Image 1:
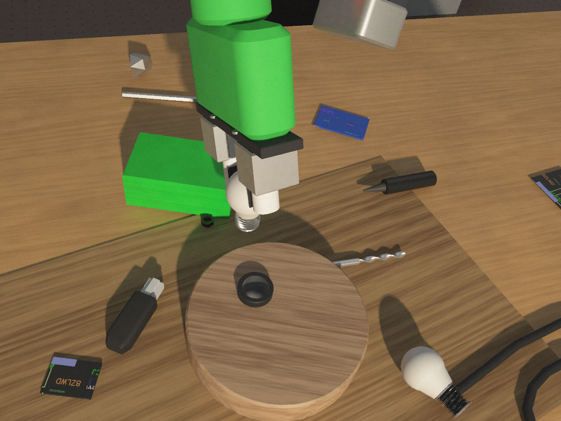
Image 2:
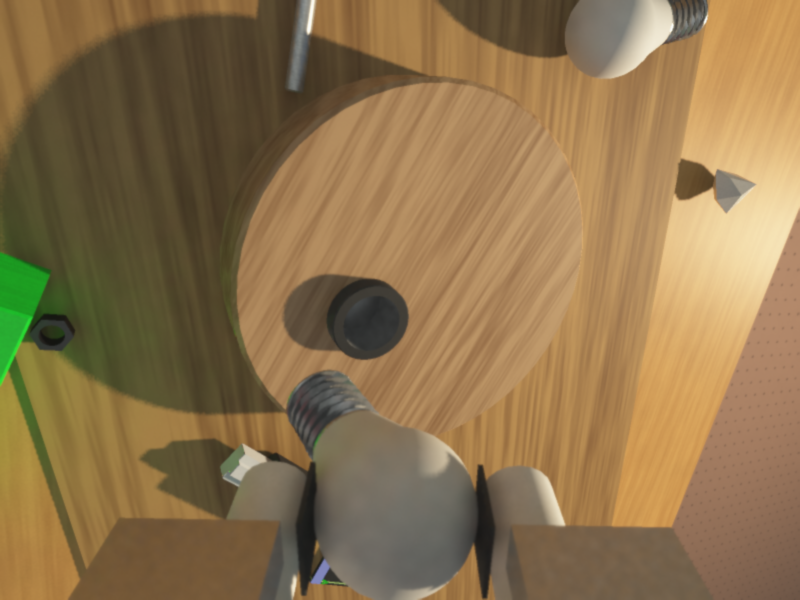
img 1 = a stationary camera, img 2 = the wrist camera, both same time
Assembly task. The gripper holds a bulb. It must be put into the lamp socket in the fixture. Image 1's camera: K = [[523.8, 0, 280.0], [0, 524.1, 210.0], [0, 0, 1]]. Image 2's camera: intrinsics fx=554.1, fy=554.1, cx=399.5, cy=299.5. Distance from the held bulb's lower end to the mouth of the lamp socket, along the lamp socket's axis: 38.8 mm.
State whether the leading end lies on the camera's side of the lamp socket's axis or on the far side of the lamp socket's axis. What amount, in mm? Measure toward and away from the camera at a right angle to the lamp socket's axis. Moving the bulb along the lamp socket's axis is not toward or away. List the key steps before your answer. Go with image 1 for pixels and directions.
Image 1: leading end at [247, 221], lamp socket at [255, 286]
Image 2: leading end at [319, 399], lamp socket at [372, 323]
Let g be the gap along the axis, d the offset away from image 1's camera, and s the offset to the right in image 1
s ≈ -11.7 mm
In image 1 it looks 41.8 mm out along the axis: 0.54 g + 0.84 d + 0.02 s = 41.8
In image 2 it looks 4.9 mm out along the axis: 0.54 g - 0.78 d - 0.32 s = 4.9
Solving: g = 38.6 mm, d = 25.2 mm
Answer: far side, 25.2 mm
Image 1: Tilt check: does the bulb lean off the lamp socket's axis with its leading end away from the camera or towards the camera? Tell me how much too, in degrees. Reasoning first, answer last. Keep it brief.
If it were straight, the bulb would be seen about 39° from end-on
It's seen about 31° from end-on
Its rear end leans 39 - 31 = 8° towards the camera, so its leading end points away from the camera
Answer: away, 8°
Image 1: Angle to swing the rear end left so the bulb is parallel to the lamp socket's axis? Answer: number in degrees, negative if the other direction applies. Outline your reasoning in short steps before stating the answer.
Leading end at [247, 221]
20 mm back along its center line: [248, 205]
If it were straight, that would be at [249, 202]
The difference has a component of 0.6 px left
At about 1.56 px/mm, that's 0.6 / 1.56 = 0.4 mm
Its rear end leans asin(0.4 / 20) = 1° that way, so its leading end points right
Answer: -1
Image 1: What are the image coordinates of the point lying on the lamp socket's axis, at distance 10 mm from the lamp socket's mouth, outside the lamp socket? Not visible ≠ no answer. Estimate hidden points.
[256, 278]
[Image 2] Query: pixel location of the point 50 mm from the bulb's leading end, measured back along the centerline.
[439, 573]
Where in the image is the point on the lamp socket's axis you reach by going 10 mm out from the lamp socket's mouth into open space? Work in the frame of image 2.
[384, 337]
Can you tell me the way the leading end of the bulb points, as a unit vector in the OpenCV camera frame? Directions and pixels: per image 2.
[-0.50, -0.43, 0.76]
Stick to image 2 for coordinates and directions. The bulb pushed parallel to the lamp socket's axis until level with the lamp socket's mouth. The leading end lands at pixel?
[282, 329]
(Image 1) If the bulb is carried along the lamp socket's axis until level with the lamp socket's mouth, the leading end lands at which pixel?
[243, 255]
